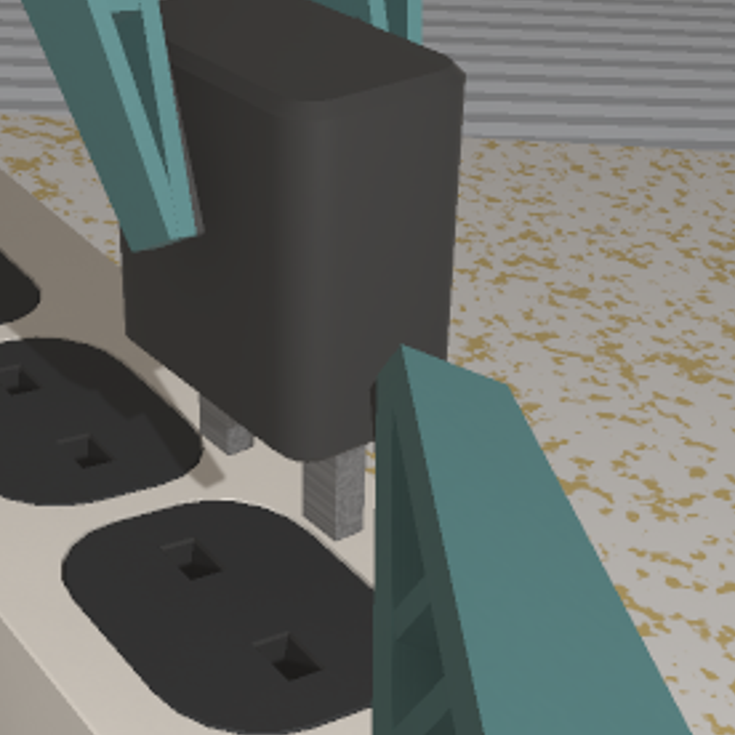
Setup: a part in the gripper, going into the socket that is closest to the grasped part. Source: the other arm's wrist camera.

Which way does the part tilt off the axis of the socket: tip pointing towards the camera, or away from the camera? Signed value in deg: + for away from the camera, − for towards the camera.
1
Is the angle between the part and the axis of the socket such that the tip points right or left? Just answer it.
Right
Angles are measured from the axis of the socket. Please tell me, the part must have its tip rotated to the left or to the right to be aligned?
To the left.
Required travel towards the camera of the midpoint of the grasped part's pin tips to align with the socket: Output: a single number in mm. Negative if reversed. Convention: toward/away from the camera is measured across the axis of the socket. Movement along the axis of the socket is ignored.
-0.4
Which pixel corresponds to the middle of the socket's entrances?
(239, 605)
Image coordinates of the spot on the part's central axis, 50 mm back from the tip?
(277, 76)
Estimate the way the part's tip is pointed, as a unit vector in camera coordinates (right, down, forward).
[0.03, 0.83, 0.55]
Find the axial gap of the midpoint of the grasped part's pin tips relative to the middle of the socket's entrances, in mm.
19.2 mm
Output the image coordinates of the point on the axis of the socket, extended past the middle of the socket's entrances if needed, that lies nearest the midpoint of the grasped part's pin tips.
(257, 478)
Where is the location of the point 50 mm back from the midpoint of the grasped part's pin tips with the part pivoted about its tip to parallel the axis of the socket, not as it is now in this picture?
(340, 77)
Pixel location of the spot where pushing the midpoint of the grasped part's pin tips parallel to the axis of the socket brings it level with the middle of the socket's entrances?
(258, 609)
